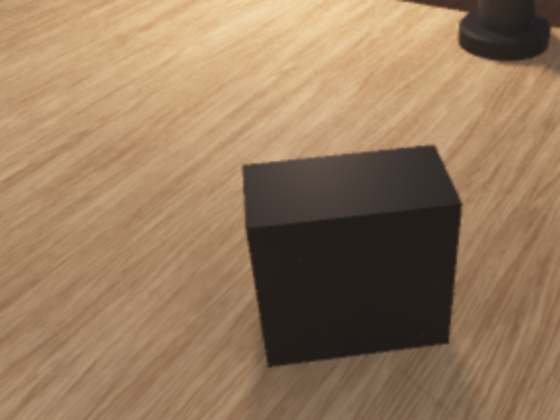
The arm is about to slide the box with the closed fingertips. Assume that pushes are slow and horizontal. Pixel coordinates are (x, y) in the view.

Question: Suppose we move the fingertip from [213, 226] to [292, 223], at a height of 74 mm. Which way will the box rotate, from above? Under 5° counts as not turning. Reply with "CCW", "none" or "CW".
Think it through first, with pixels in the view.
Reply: In the view, it goes mostly right.
The center of mass is at [349, 258]. Projected to the push's height, it's at [348, 221].
The push's line passes through the center of mass.
Pushing right, through the center of mass, slides it with almost no turn.
Answer: none
